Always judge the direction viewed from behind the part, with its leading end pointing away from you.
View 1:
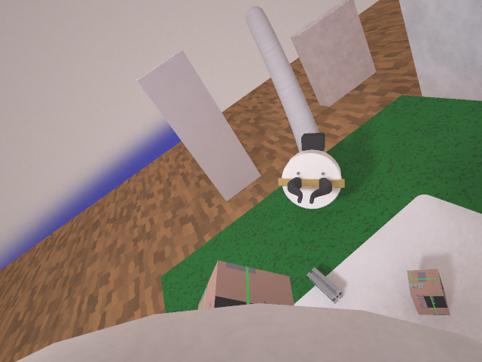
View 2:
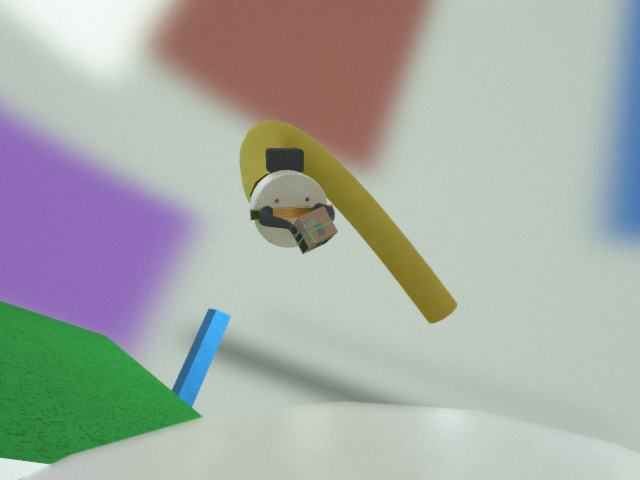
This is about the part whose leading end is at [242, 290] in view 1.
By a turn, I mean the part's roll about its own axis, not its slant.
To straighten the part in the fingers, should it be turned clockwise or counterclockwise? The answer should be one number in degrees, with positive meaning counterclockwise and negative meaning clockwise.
19
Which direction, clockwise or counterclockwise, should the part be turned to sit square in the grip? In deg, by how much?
19° counterclockwise
